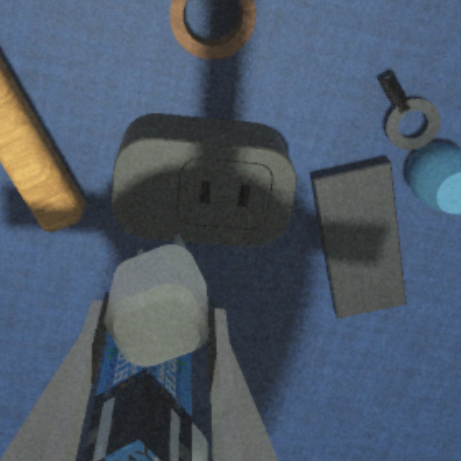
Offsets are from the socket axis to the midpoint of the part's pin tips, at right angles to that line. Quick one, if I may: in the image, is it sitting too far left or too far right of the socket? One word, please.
left

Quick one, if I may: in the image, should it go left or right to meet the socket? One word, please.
right

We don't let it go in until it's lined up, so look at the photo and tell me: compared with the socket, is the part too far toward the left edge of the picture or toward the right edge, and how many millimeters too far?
Toward the left edge, 20.1 mm

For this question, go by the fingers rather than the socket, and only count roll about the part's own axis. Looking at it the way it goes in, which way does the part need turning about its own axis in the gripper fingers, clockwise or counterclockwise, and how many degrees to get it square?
29° clockwise

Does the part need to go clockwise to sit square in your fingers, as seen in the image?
Yes

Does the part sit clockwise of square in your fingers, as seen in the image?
No

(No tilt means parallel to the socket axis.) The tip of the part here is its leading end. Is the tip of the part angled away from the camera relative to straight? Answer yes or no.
yes

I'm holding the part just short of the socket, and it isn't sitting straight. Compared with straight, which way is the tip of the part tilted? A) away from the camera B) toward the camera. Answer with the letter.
A

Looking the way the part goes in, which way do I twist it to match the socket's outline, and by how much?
Clockwise, 29°

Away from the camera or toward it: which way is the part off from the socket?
away

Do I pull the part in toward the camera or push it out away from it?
Pull it in toward the camera, 13.4 mm.
